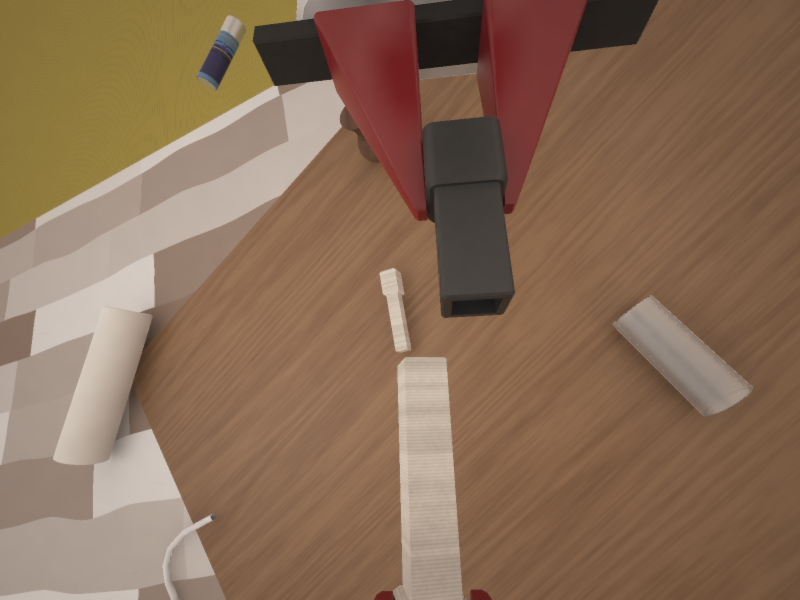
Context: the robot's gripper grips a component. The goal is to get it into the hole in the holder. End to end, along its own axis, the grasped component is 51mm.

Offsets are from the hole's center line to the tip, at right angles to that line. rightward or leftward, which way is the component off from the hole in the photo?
leftward

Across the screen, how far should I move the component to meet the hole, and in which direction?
10.4 mm to the right

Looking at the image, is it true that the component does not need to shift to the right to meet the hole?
No

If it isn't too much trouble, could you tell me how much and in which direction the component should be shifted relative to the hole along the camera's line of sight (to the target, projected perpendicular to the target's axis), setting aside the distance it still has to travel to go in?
3.1 mm toward the camera

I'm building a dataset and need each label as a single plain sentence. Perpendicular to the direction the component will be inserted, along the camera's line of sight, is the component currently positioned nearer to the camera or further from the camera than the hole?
It is positioned further from the camera.

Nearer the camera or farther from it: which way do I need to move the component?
Nearer the camera.
